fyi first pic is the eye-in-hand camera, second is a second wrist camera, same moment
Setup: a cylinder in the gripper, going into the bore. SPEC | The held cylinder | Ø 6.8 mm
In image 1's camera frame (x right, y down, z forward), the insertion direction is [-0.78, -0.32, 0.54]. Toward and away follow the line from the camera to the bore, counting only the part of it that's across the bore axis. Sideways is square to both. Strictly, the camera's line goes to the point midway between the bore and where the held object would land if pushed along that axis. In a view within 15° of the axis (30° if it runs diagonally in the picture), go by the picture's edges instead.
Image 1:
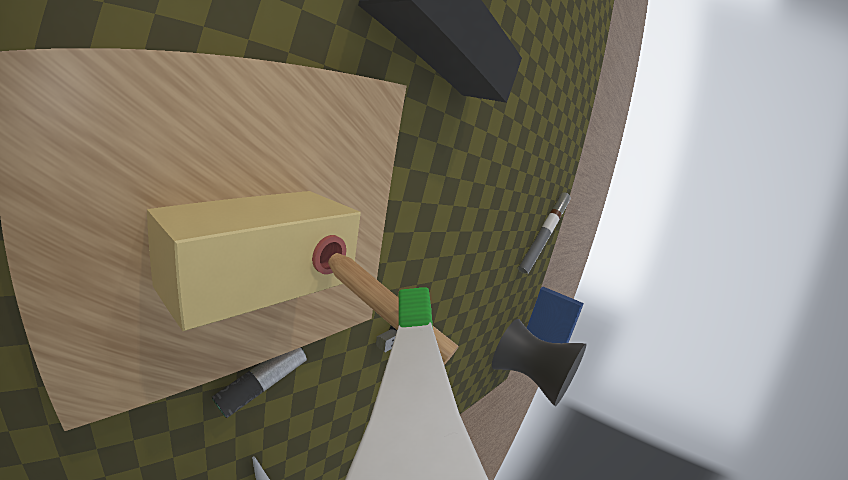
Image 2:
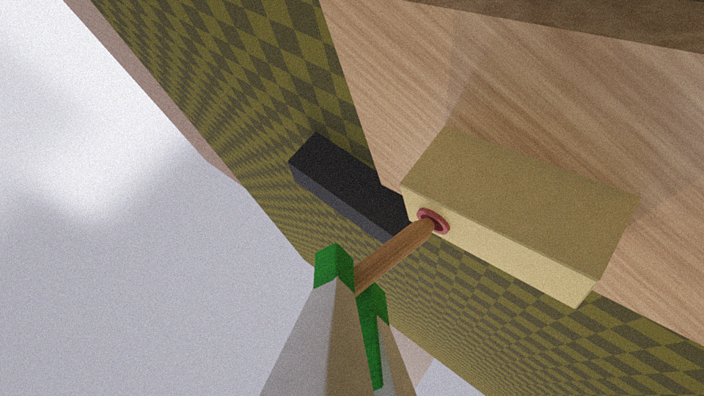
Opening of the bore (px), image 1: (331, 255)
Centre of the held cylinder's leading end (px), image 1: (333, 258)
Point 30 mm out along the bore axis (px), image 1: (412, 299)
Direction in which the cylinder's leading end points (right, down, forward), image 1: [-0.76, -0.57, 0.31]
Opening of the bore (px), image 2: (431, 222)
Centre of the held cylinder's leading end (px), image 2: (429, 223)
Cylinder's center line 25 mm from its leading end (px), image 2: (370, 269)
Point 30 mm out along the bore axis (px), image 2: (375, 302)
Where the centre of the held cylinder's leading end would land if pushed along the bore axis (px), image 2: (430, 221)
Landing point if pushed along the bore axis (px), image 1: (331, 257)
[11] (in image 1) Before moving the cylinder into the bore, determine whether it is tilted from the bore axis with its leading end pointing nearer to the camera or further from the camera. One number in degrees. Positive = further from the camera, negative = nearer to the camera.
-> -17
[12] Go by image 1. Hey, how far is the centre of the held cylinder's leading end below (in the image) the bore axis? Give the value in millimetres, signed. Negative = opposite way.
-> 0.5
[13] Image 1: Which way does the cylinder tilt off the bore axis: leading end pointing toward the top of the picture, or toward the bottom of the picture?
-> Up
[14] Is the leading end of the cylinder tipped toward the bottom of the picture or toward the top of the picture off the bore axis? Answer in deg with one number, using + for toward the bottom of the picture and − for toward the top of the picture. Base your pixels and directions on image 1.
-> -11
